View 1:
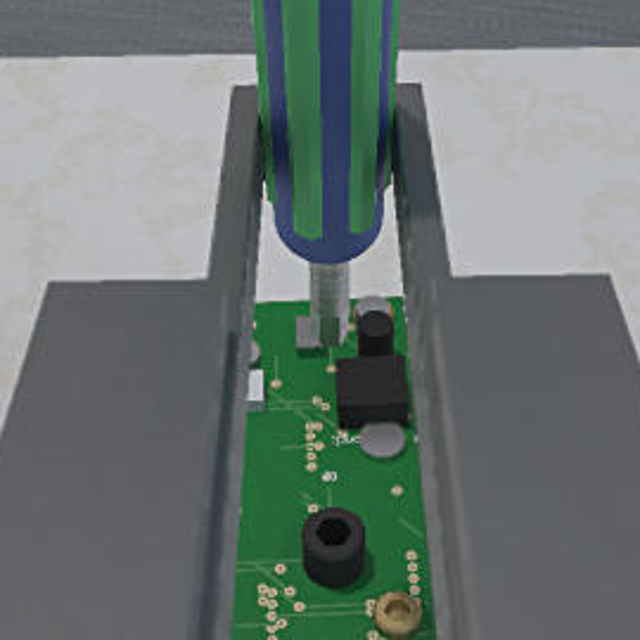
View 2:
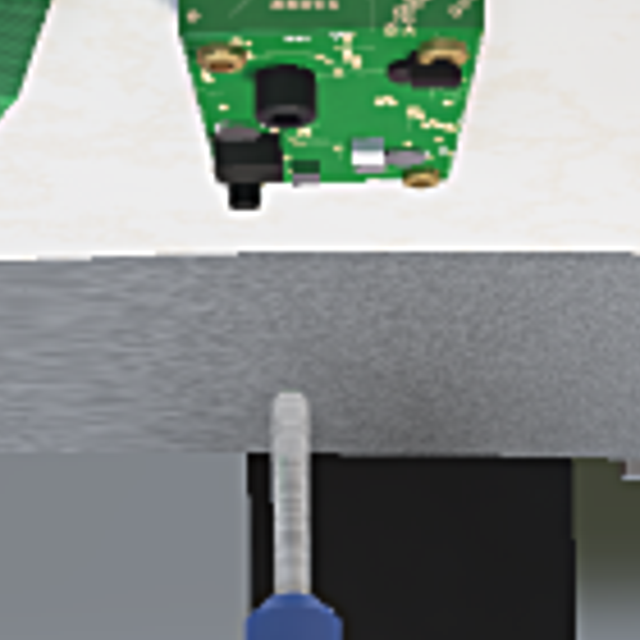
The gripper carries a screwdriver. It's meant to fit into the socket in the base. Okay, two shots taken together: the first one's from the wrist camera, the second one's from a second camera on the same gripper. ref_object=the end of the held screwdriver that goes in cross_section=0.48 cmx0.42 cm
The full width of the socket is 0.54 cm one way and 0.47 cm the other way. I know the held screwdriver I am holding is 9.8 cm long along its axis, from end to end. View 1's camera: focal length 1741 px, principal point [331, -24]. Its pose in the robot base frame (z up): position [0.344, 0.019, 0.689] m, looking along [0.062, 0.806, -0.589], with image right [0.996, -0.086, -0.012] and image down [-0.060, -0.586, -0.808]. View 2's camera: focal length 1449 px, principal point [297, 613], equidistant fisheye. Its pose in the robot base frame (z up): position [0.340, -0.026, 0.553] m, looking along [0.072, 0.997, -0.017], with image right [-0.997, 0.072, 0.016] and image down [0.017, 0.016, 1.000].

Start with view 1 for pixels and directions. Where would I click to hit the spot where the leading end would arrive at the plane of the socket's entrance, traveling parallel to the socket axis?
[333, 530]
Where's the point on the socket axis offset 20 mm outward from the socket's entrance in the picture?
[331, 440]
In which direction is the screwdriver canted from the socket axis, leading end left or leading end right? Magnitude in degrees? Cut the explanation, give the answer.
0°
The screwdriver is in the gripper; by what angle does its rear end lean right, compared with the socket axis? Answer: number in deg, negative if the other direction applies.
0
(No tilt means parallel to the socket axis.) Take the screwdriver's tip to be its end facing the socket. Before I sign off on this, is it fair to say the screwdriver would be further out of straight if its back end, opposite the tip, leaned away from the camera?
No
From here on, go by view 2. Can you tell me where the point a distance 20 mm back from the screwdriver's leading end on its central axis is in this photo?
[291, 529]
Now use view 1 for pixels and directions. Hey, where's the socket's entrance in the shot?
[333, 532]
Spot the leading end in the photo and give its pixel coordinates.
[330, 332]
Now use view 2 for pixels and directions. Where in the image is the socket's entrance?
[285, 119]
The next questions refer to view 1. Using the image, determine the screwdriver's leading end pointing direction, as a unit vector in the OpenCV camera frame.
[0.00, 0.57, 0.82]
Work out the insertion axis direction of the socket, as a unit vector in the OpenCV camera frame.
[0.01, 0.81, 0.59]
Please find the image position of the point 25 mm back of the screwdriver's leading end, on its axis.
[328, 246]
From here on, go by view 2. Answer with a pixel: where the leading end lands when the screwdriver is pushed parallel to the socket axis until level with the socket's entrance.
[285, 119]
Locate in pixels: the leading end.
[289, 397]
